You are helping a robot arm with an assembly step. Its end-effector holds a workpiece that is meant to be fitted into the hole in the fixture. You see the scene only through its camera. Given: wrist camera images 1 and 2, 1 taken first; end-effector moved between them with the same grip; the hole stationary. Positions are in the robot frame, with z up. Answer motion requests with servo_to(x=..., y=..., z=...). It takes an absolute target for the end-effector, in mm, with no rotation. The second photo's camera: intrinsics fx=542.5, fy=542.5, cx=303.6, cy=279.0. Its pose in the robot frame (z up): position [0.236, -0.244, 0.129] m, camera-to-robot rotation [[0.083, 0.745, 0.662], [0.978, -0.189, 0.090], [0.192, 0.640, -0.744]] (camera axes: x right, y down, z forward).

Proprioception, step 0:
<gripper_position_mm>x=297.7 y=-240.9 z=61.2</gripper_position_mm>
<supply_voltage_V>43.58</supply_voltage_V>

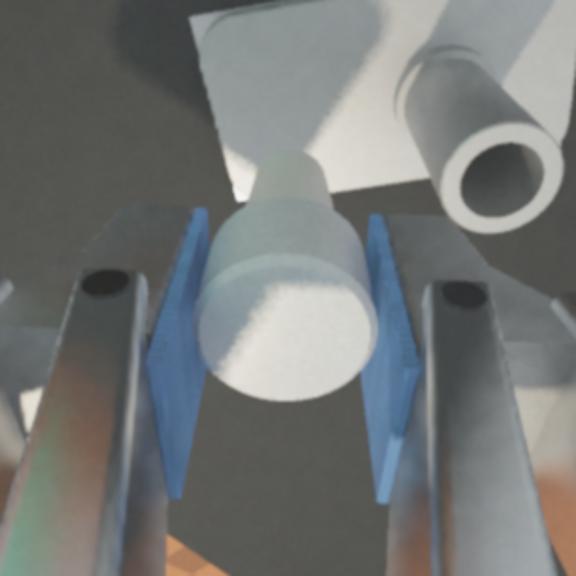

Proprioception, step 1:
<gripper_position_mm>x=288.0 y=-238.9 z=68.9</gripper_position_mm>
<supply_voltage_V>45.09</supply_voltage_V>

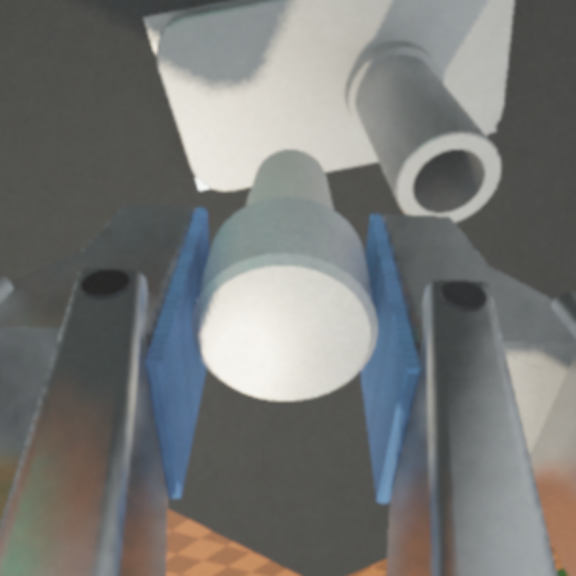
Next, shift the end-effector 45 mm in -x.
servo_to(x=243.0, y=-238.9, z=68.9)

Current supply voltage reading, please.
45.09 V
